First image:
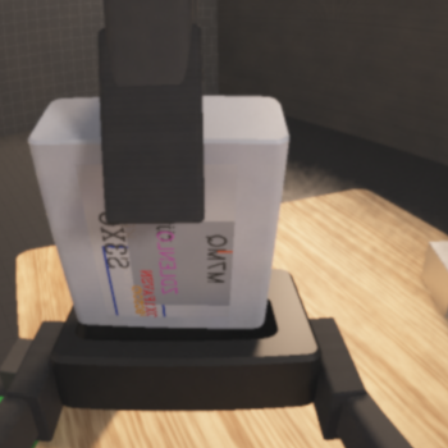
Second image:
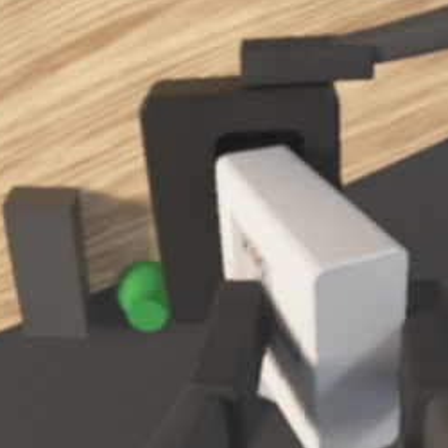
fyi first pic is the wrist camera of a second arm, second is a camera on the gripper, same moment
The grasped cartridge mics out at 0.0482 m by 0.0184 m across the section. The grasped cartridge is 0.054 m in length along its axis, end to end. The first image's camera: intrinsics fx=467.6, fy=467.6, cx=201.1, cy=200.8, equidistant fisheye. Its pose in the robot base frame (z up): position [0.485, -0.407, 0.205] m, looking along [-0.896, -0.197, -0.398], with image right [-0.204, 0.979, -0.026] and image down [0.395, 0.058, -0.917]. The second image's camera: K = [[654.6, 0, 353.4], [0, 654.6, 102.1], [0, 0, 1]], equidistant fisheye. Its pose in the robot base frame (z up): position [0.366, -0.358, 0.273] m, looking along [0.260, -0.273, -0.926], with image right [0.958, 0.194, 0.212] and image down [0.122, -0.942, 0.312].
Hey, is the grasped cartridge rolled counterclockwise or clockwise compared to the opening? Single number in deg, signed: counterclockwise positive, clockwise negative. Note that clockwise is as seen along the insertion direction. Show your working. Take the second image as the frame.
Across its leading end, its midline runs from [224, 247] to [290, 233]
Matched to the opening, that would run from [224, 248] to [290, 233]
So it's rolled about 1° clockwise
So: -1

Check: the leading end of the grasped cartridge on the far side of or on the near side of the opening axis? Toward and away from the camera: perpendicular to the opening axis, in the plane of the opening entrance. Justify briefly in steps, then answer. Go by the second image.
The second image: leading end at [258, 240], opening at [266, 227]
The first image: leading end at [170, 300], opening at [176, 317]
Let g be the gap along the axis, d the offset away from the second image's camera, and s the offset to the right in the second image
s ≈ -2.0 mm
In the second image it looks 3.3 mm out along the axis: 0.48 g + 0.88 d + 0.01 s = 3.3
In the first image it looks 4.4 mm out along the axis: 0.85 g + 0.08 d - 0.53 s = 4.4
Solving: g = 3.8 mm, d = 1.7 mm
So: far side

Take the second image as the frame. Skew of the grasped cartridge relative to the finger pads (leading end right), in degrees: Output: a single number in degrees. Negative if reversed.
-27

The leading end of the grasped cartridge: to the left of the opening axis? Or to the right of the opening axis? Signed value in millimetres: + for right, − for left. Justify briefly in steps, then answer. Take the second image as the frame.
Leading end at [258, 240], opening at [266, 227]
Gap along the axis ≈ 3.8 mm
Pushed straight in, it lands at [258, 233]
Its miss has a component of 7.8 px left
Scale that way ≈ 3.98 px/mm
Offset = 7.8 / 3.98 = 2.0 mm
So: -2.0

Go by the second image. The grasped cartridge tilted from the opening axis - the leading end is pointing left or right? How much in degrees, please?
left, 20°

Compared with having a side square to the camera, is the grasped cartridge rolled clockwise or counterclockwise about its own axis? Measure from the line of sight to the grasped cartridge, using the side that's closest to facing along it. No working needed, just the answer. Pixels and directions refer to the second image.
clockwise
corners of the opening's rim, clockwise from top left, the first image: [89, 296], [269, 294], [281, 338], [71, 339]
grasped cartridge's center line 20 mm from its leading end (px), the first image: [166, 246]
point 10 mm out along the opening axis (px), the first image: [175, 283]
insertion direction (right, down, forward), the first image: [0.02, 0.95, 0.31]
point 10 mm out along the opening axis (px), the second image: [266, 248]
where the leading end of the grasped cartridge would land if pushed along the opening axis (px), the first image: [171, 312]

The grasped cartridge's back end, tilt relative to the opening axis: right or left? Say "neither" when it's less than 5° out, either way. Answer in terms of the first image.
neither
